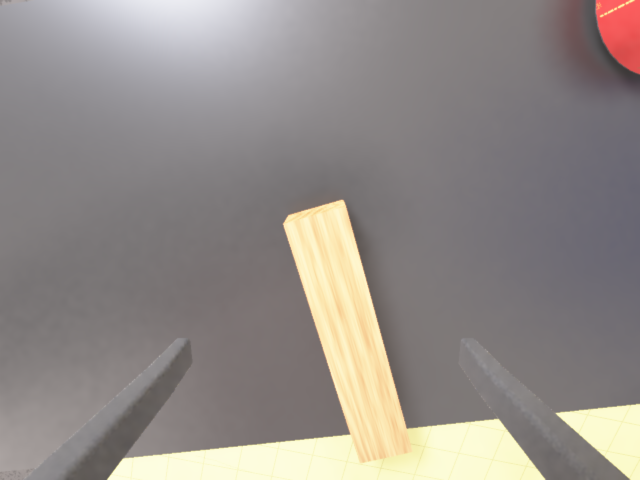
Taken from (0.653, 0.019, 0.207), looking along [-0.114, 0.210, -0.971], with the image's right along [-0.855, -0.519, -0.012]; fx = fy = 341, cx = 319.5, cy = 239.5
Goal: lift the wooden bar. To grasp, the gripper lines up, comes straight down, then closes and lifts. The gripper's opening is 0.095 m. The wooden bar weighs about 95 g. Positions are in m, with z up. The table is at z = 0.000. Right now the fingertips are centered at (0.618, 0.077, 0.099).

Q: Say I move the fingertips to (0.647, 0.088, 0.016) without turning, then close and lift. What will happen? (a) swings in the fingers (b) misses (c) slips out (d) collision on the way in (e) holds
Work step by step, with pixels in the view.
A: Open fingertips: (191, 265) and (352, 264)
Their height above the table: 0.016 m
Way in: a finger hits the wooden bar at (355, 262).
Answer: d
